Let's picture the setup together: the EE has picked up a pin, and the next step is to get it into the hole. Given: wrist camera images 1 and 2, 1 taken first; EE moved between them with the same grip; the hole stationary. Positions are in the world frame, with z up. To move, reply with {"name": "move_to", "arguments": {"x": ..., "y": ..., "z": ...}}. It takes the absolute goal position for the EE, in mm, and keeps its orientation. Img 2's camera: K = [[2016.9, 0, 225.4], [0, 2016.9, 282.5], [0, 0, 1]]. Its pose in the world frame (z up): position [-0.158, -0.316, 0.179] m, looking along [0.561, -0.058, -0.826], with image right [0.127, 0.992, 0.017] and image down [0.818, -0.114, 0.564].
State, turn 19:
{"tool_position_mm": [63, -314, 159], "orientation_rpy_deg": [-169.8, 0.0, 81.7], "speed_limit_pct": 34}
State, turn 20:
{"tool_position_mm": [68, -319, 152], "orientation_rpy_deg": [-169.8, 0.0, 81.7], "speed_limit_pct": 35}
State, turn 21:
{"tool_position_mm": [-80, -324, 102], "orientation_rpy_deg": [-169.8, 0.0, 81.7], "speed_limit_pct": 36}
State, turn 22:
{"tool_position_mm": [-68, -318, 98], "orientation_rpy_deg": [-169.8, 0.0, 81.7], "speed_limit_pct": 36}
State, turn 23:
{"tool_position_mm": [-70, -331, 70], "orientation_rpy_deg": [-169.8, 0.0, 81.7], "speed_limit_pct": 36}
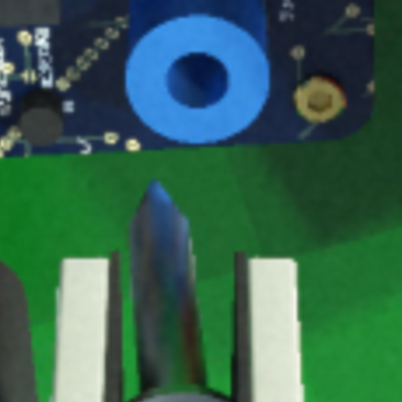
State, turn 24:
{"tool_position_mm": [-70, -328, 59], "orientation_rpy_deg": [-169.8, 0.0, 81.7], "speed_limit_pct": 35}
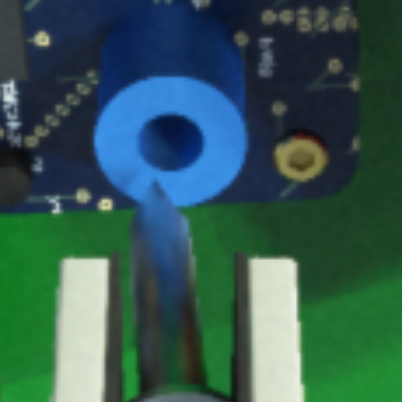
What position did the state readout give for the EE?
[-70, -328, 59]
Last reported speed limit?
35%
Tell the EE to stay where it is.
{"name": "move_to", "arguments": {"x": -70, "y": -328, "z": 59}}
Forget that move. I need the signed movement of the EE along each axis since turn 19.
[-133, -14, -100]
